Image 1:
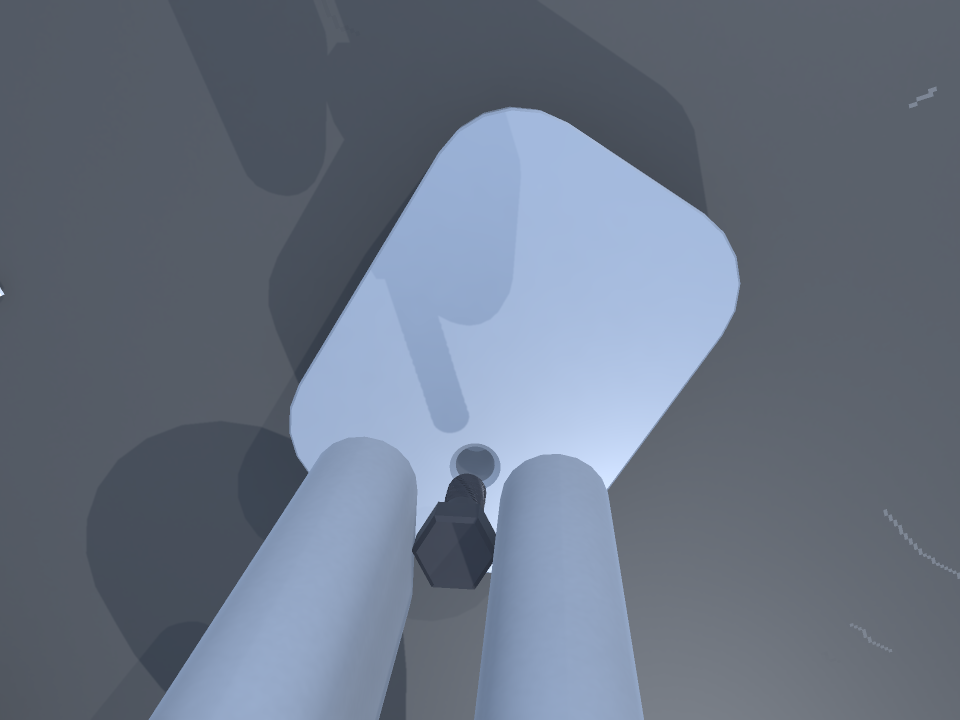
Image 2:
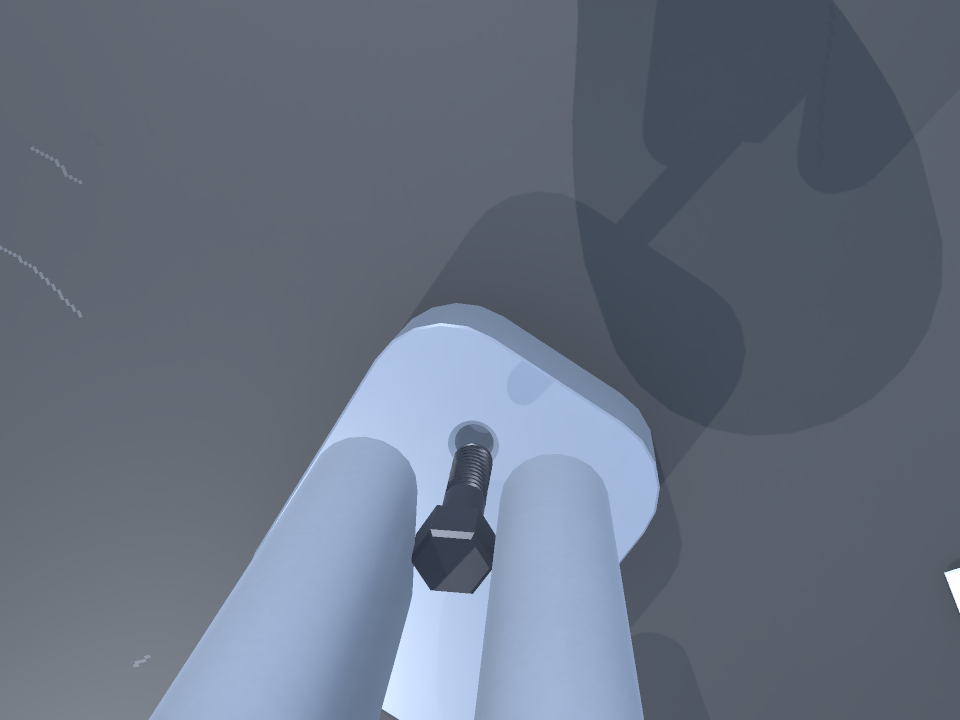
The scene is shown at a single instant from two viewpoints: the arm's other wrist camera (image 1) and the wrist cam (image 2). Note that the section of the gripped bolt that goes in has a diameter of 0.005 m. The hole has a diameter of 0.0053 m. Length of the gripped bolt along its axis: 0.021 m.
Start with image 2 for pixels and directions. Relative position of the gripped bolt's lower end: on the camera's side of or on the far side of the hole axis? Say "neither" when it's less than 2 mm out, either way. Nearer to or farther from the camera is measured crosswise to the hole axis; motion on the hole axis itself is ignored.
neither
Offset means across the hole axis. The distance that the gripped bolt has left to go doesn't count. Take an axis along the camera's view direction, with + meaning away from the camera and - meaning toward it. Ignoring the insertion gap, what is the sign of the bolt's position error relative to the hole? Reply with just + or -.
-
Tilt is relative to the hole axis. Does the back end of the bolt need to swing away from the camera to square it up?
No
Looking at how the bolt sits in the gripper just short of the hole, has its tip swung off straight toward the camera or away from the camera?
Its tip has swung 7° toward the camera.
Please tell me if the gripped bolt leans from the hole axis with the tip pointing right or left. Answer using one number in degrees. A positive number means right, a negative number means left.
-5
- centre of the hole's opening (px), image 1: [475, 466]
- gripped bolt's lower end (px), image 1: [466, 491]
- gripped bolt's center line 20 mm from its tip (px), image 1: [455, 550]
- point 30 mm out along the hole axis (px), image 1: [469, 590]
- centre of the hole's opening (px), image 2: [473, 444]
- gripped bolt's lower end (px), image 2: [473, 459]
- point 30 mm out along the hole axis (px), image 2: [430, 556]
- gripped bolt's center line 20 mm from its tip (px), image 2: [452, 558]
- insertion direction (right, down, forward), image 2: [0.13, -0.27, 0.96]
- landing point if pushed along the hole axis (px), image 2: [480, 441]
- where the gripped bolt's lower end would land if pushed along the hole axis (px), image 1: [468, 470]
